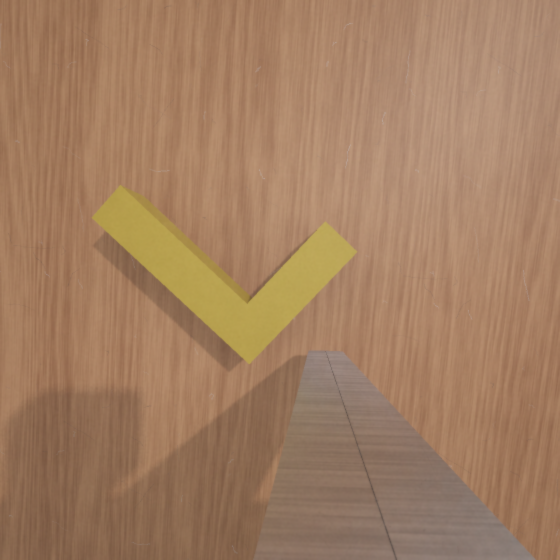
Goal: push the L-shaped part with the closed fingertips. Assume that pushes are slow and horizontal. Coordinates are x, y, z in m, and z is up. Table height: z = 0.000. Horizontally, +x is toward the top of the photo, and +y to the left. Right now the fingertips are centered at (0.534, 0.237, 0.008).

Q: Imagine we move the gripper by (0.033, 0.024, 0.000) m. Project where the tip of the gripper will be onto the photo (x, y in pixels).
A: (267, 276)

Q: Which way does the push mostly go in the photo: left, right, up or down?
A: up

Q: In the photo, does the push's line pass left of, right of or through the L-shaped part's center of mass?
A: Right of it

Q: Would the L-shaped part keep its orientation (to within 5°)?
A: No.

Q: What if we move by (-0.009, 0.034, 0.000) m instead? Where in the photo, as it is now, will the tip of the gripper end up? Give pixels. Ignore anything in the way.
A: (244, 375)

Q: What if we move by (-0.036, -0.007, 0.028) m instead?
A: (356, 490)

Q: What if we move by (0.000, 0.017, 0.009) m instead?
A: (283, 361)
